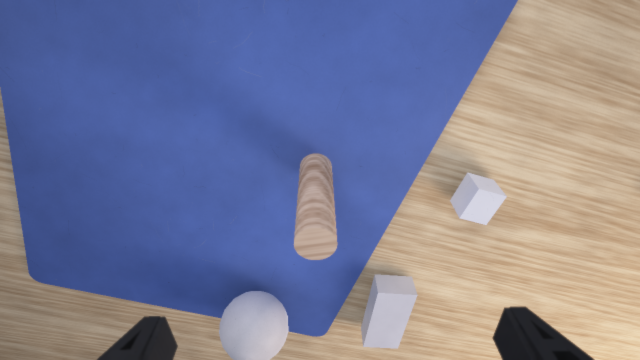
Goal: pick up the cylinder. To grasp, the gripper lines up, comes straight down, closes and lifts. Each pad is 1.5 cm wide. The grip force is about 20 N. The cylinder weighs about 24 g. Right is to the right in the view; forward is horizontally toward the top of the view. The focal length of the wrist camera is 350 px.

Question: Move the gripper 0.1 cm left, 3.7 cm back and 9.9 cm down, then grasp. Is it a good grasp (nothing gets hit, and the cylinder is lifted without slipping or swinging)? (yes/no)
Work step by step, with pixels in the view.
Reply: Open fingertips: (240, 222) and (408, 217)
Their height above the table: 6.4 cm
Way in: clear.
The fingers overlap it by 2.1 cm from their tips.
Width at the pads: 2.5 cm
Once gripped, the pads press on it head-on.
Weight: about 24 g
Center of mass: (315, 200), 0.0 cm horizontally from the middle of where it's gripped
The pads can hold that.
Answer: yes
